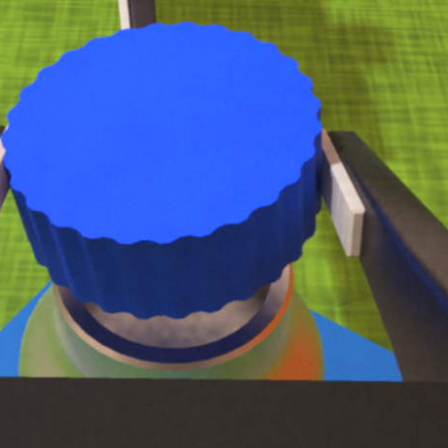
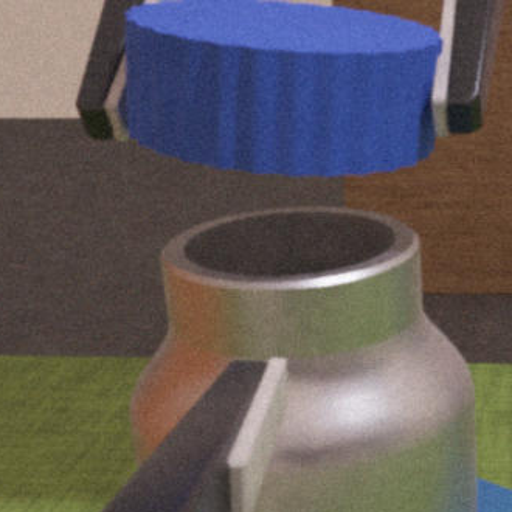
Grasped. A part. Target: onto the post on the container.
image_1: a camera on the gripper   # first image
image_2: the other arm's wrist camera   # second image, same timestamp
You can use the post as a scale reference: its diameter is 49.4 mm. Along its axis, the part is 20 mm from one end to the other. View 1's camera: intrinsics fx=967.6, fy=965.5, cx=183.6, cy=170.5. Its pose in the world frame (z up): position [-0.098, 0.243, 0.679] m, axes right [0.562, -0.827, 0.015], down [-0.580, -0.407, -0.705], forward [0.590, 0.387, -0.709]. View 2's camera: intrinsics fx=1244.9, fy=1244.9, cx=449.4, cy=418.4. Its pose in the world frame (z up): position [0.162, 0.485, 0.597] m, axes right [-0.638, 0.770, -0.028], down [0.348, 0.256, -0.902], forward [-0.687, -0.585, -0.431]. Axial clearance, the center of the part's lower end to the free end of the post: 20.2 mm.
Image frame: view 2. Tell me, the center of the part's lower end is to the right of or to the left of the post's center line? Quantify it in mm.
right, 0.3 mm
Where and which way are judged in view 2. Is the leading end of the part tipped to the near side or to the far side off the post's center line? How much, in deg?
far side, 1.0°
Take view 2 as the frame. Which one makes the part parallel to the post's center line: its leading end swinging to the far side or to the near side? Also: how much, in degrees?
near side, 1.0°
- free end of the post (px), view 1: [173, 265]
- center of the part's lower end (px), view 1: [172, 197]
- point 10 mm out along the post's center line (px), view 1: [173, 232]
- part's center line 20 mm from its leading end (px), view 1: [159, 120]
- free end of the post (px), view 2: [290, 241]
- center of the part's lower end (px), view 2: [283, 135]
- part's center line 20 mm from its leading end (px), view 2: [287, 23]
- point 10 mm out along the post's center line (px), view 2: [286, 190]
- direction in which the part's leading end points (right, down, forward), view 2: [-0.09, 0.90, 0.43]
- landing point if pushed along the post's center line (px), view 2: [292, 241]
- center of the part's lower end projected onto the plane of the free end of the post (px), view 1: [171, 265]
